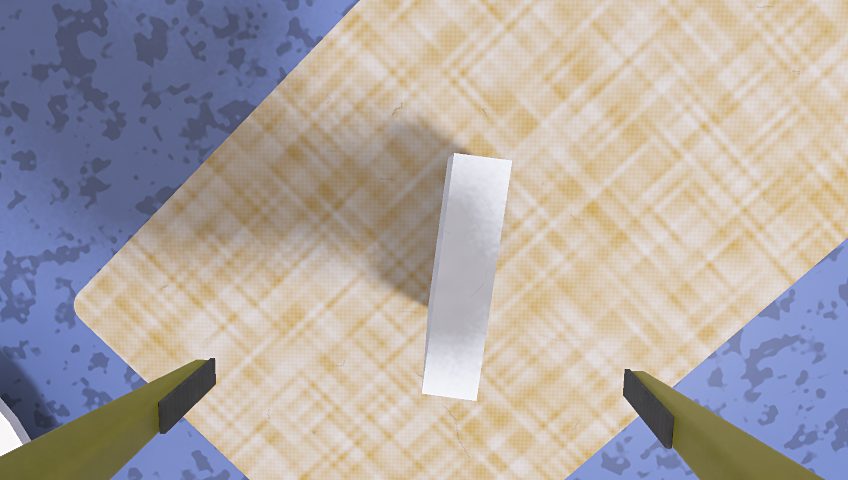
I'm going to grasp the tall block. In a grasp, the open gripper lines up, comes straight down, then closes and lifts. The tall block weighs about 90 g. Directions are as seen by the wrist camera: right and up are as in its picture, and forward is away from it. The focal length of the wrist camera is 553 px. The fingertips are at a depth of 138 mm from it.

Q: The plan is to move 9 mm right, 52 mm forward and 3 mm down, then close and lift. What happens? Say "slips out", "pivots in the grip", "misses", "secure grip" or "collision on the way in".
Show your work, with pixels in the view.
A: Open fingertips: (298, 344) and (595, 352)
Their height above the table: 60 mm
Way in: clear.
The fingers overlap it by 34 mm from their tips.
Width at the pads: 15 mm
Once gripped, the pads press on it head-on.
Weight: about 90 g
Center of mass: (459, 253), 32 mm horizontally from the middle of where it's gripped
The pads can hold that.
Answer: secure grip

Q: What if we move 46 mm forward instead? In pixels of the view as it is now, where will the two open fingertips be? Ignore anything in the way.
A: (267, 338) and (573, 346)

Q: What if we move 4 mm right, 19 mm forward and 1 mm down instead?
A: (254, 357) and (613, 366)
